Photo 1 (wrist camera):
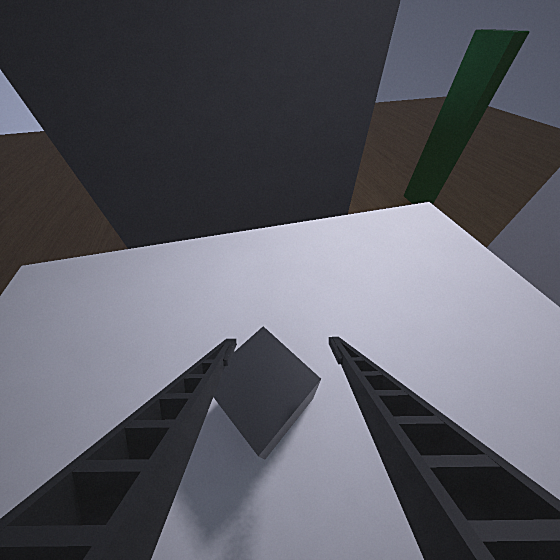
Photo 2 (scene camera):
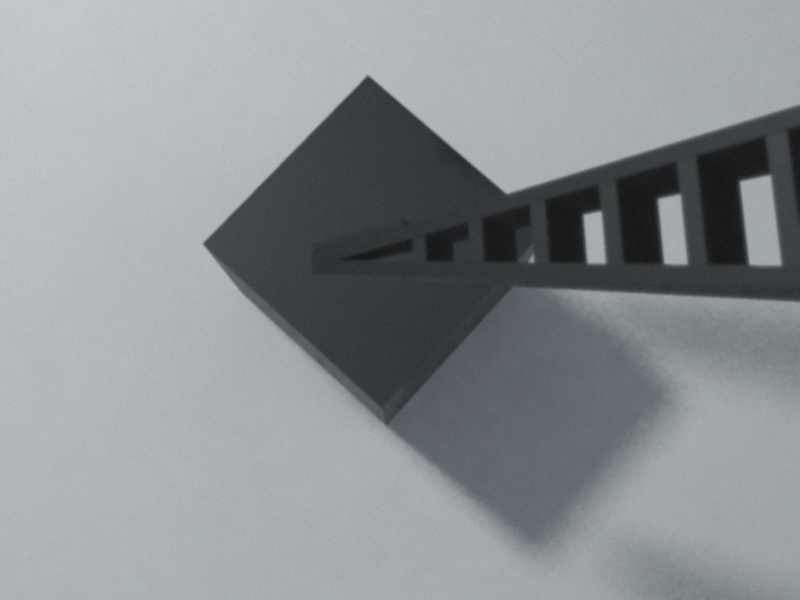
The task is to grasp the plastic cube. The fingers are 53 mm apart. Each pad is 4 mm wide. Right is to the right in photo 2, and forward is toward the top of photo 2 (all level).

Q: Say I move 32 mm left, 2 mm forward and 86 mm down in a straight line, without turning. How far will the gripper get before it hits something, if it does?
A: About 40 mm
